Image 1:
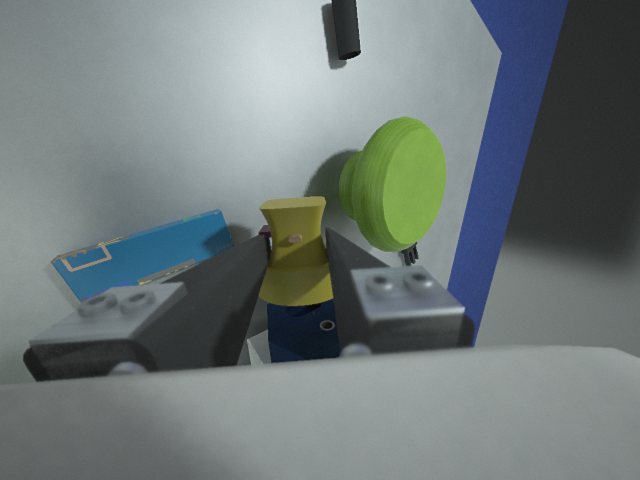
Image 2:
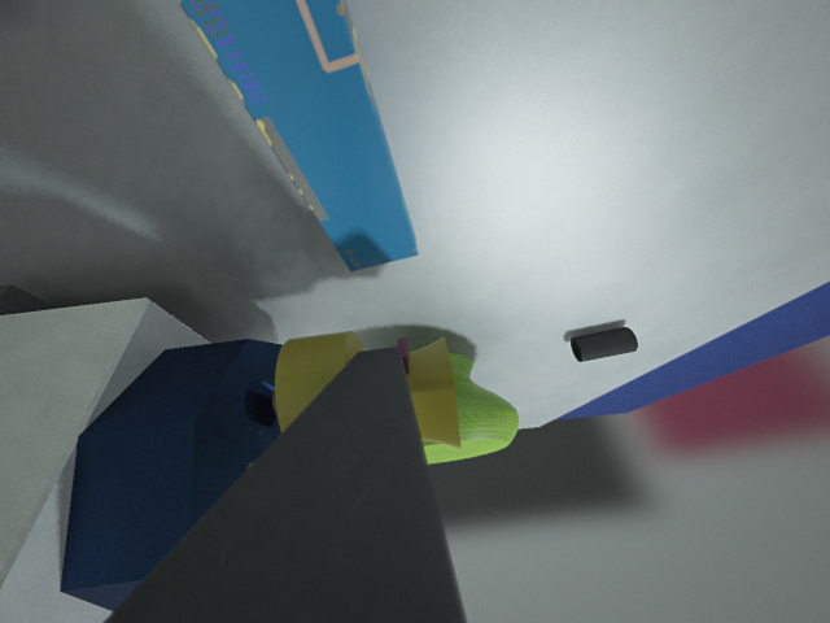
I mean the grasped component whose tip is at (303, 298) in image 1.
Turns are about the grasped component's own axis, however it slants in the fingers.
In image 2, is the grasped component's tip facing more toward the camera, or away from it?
Away
